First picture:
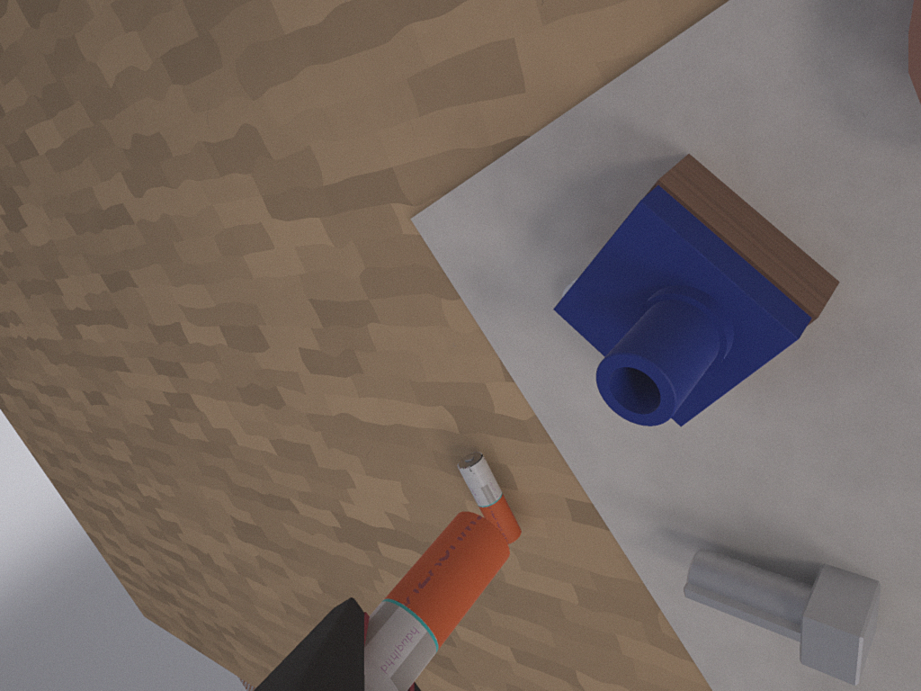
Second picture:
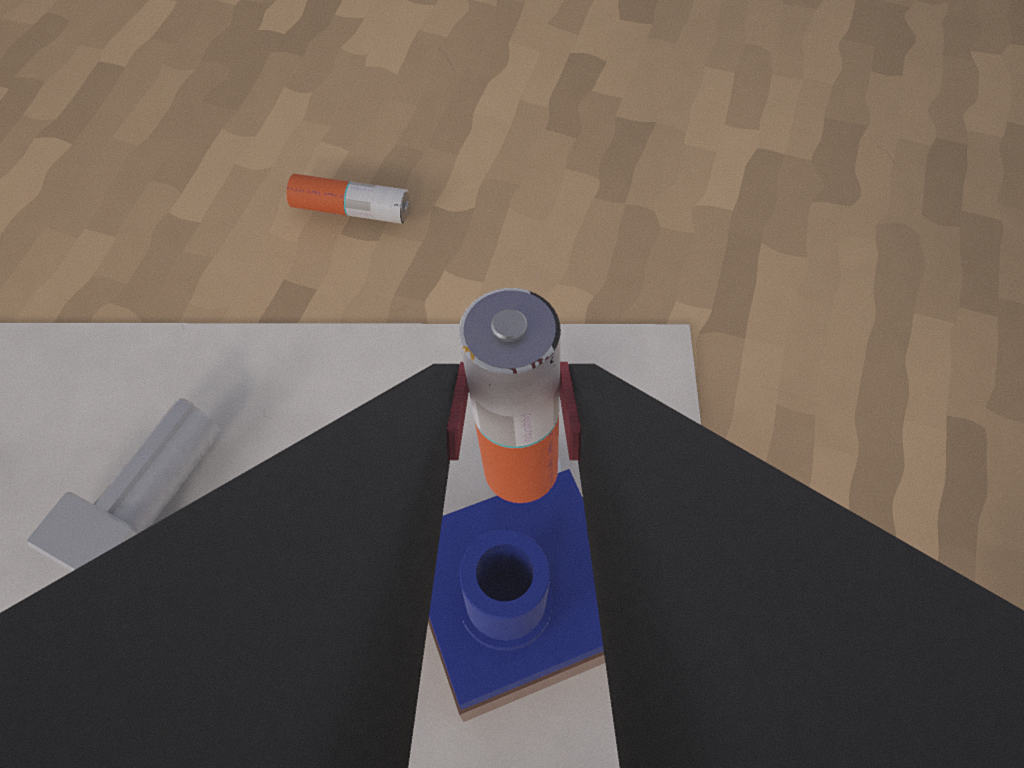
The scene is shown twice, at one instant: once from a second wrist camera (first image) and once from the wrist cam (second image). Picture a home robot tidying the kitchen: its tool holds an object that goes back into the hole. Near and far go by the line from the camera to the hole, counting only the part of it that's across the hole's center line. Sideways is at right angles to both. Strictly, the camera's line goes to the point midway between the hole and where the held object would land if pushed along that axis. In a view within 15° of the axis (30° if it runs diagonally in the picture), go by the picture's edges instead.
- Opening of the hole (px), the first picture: (634, 390)
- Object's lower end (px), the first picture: (483, 535)
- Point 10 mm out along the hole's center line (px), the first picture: (616, 412)
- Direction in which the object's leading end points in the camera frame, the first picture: [0.59, -0.54, 0.60]
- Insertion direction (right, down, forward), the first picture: [0.60, -0.51, 0.62]
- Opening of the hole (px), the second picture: (504, 572)
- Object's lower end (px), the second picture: (521, 468)
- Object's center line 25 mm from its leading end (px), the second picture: (516, 409)
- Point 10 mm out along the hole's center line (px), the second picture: (504, 561)
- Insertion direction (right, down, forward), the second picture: [0.00, 0.47, 0.88]
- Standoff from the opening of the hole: 61.5 mm
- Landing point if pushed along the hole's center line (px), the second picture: (519, 556)
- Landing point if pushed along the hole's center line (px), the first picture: (615, 382)
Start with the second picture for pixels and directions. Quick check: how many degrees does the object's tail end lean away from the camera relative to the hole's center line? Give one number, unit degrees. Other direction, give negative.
1.2
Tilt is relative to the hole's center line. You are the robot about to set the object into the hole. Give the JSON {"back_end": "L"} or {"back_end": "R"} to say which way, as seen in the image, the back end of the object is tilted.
{"back_end": "L"}
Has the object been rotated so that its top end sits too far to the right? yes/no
no
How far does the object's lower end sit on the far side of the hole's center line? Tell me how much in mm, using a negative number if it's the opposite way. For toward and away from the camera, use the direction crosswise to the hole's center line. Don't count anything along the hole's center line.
4.1
